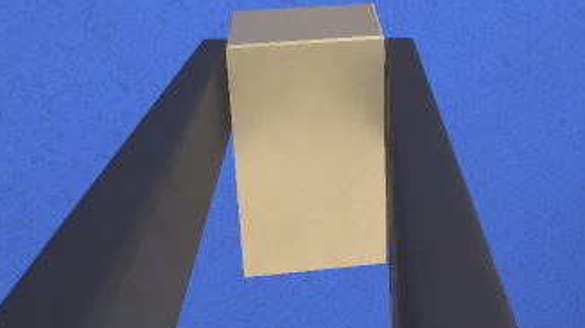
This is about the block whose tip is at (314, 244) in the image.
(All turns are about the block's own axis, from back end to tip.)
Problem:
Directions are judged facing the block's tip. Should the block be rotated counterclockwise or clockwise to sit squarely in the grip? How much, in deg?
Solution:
Counterclockwise, 6°
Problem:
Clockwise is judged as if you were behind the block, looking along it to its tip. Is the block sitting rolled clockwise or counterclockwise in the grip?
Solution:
Counterclockwise
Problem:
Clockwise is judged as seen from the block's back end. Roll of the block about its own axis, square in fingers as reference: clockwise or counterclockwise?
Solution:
Counterclockwise
